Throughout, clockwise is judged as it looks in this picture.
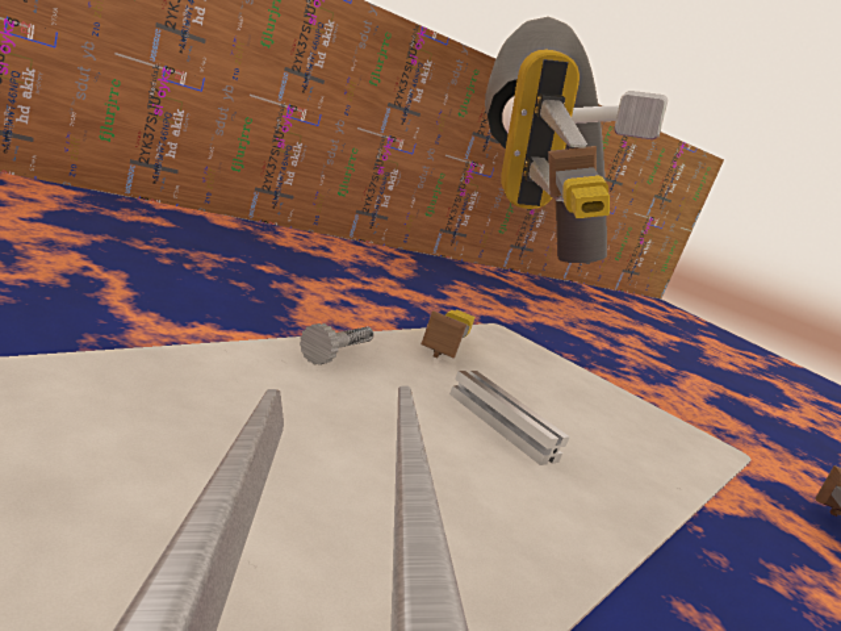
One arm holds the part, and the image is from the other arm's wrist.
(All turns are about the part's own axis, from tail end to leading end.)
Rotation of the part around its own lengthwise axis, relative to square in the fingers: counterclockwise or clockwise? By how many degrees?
counterclockwise, 13 degrees
